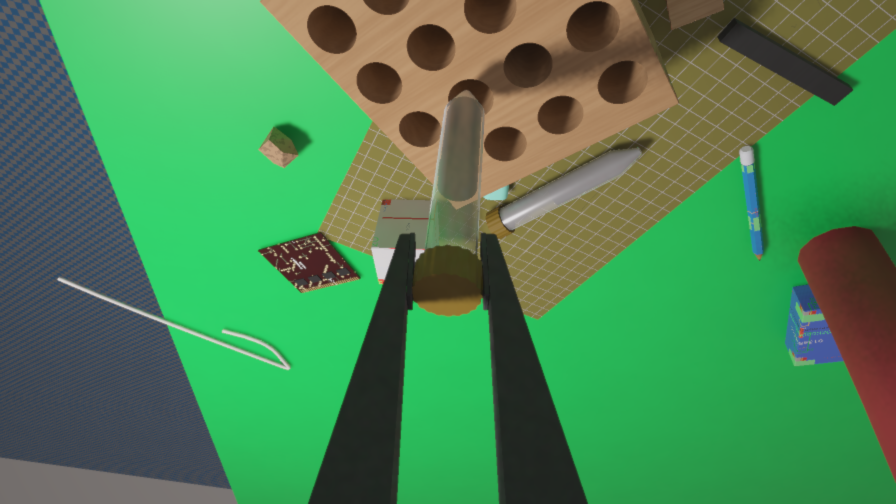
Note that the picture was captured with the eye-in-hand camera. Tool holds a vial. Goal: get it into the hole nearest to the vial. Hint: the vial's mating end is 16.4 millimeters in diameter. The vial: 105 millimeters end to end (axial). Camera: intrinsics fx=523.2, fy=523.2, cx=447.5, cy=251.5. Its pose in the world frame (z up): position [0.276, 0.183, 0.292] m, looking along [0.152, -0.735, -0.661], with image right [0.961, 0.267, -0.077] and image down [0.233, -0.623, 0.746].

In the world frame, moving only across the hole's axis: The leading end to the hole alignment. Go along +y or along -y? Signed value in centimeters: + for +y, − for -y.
-0.59

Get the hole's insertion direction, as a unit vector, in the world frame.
[0.00, 0.00, -1.00]

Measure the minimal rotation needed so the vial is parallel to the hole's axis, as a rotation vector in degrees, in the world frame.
[0, 0, 0]

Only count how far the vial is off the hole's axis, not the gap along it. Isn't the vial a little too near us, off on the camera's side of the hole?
Yes

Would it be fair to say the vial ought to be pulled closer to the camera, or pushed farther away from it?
pushed

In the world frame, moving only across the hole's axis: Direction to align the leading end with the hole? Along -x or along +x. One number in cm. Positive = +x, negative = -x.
0.35

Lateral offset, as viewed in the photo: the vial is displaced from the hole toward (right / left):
Left

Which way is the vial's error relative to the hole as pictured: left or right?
Left
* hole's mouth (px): (470, 99)
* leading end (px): (466, 94)
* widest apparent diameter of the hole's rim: 46 px
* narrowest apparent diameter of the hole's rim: 40 px
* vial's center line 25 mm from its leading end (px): (462, 129)
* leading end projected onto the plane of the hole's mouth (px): (467, 86)
